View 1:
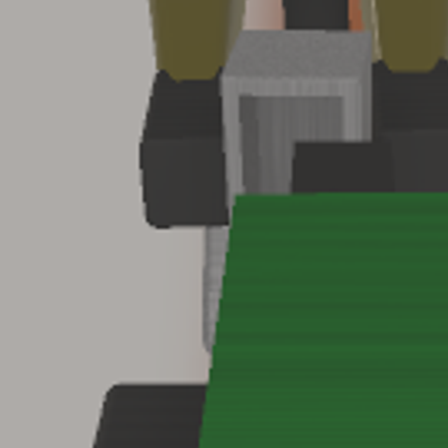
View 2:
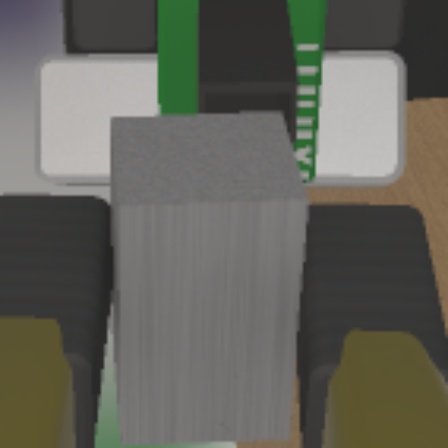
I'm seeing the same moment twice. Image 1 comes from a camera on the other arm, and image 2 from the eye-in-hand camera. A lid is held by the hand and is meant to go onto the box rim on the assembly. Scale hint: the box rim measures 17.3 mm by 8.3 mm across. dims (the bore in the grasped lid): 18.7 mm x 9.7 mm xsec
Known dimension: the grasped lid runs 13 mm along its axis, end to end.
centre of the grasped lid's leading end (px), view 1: (293, 188)
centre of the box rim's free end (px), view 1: (342, 231)
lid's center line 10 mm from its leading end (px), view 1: (305, 144)
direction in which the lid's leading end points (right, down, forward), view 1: [-0.17, 0.56, -0.81]
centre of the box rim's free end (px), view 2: (246, 170)
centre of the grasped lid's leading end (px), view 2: (192, 232)
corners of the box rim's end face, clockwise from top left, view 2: (199, 82), (299, 82), (289, 252), (197, 251)
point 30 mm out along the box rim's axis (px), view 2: (261, 400)
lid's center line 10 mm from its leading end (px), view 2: (205, 308)
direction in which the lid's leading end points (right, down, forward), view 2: [-0.02, -0.56, 0.83]
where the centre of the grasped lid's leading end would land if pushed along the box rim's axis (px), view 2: (191, 159)
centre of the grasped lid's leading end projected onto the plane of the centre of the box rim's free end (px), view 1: (289, 243)

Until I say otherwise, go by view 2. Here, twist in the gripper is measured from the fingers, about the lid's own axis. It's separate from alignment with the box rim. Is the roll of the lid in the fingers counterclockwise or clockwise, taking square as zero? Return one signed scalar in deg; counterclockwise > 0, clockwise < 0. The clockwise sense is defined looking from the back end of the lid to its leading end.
0.0

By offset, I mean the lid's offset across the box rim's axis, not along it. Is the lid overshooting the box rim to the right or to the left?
left

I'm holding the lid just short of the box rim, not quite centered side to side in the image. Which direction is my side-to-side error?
Leftward.

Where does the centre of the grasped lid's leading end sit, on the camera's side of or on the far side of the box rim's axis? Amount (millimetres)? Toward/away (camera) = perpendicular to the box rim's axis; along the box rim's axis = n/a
1.4 mm to the camera's side

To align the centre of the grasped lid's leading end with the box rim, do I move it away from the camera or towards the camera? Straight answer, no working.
away
